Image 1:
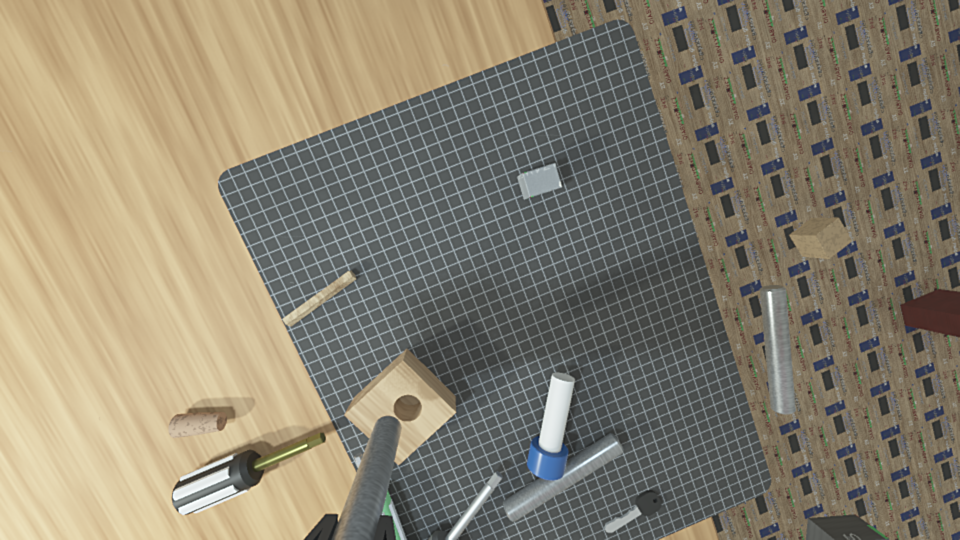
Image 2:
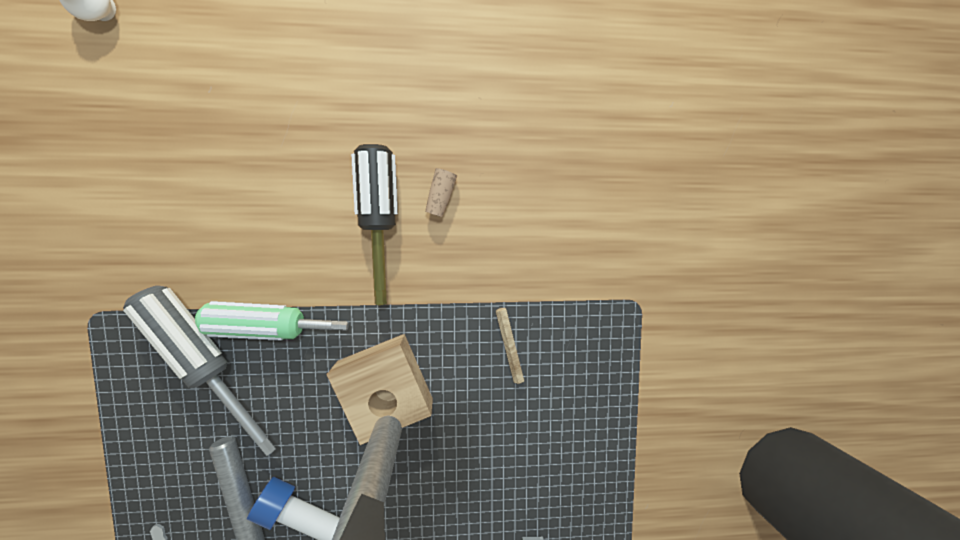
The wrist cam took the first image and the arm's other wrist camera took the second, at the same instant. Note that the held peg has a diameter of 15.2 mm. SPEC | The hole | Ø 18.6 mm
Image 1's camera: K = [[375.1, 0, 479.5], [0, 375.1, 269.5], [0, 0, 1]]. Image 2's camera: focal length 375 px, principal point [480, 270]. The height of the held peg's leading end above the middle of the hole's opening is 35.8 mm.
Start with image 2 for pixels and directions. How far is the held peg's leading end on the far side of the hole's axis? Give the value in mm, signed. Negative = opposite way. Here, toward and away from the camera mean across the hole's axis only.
-6

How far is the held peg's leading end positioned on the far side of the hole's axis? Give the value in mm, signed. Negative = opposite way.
-6

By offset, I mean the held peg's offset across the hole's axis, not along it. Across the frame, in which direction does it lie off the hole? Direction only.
right
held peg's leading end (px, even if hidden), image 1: [388, 427]
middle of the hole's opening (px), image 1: [407, 408]
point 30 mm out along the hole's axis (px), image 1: [402, 433]
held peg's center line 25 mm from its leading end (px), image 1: [380, 454]
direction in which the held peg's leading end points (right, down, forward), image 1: [-0.08, -0.12, 0.99]
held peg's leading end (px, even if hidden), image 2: [388, 427]
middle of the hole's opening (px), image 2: [382, 403]
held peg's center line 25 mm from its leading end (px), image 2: [380, 454]
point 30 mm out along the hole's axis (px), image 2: [373, 428]
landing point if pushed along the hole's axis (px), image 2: [397, 397]
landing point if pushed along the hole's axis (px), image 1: [397, 397]

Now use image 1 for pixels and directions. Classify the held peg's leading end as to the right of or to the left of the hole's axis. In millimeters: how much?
8 mm left
